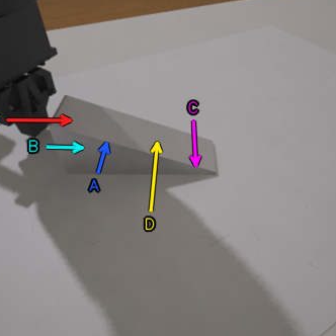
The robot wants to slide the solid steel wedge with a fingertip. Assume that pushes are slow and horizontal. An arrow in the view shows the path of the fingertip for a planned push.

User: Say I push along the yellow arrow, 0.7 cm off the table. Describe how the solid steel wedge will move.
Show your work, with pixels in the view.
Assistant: The push goes from [150, 210] to [157, 143].
In the view, it goes mostly up.
The center of mass is at [120, 143]. Projected to the push's height, it's at [122, 150].
The push's line passes right of the center of mass.
Pushing up, right of the center of mass, turns it counterclockwise.
Answer: It slides, and turns counterclockwise by about 40° (seen from above).
